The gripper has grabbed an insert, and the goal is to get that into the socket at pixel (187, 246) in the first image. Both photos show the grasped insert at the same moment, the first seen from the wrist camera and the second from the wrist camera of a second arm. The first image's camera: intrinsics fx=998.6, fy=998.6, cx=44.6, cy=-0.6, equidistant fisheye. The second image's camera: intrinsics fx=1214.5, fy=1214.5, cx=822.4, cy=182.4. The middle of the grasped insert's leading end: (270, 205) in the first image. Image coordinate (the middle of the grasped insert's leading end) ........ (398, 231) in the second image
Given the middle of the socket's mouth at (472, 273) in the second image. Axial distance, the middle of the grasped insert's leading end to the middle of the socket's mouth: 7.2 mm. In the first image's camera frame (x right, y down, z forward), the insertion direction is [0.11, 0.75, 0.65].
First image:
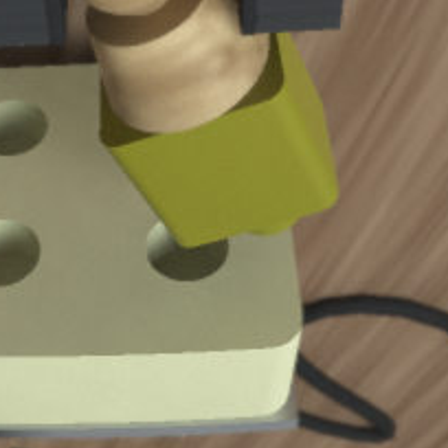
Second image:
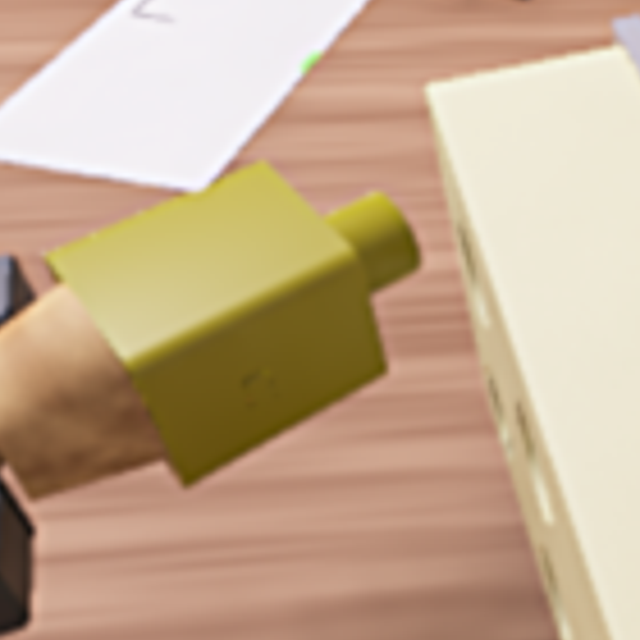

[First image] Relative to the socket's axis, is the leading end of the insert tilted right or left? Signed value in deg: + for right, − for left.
21
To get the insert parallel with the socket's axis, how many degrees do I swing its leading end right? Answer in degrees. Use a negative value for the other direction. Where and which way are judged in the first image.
-21
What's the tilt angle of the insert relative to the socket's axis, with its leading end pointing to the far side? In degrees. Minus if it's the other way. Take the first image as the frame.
4
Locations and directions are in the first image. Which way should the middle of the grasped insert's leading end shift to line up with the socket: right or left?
left
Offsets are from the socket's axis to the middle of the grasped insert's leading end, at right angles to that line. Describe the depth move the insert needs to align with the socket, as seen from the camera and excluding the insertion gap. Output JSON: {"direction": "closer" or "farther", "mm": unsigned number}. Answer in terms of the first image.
{"direction": "closer", "mm": 3.6}
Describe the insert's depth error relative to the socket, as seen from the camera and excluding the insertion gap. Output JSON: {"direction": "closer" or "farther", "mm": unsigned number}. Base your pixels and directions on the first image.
{"direction": "farther", "mm": 3.6}
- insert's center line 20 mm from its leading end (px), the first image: (228, 133)
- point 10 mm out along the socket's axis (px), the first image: (187, 210)
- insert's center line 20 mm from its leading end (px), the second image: (252, 304)
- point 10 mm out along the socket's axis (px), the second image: (391, 294)
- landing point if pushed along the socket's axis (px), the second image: (453, 218)
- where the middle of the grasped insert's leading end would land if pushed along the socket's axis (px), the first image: (268, 231)
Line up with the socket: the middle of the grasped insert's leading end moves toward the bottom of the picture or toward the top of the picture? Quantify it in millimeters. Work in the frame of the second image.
7.6 mm down
